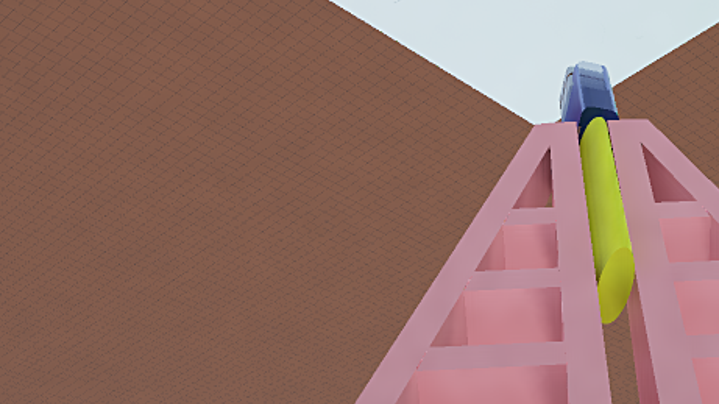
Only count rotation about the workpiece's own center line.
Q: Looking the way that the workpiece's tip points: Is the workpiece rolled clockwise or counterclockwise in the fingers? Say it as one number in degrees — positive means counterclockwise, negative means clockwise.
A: -15.1

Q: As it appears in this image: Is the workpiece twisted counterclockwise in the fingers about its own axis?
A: No
